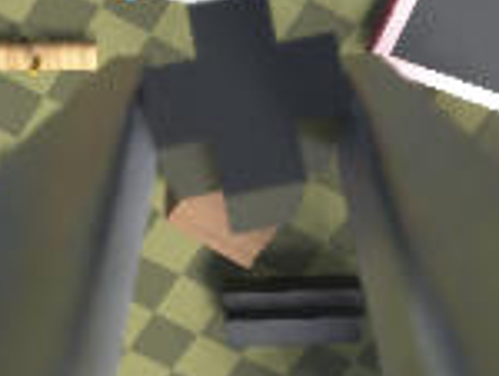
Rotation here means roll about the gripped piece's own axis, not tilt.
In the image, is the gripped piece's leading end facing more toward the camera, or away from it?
Away
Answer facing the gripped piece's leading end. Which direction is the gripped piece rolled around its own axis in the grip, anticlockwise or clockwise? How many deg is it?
11° clockwise
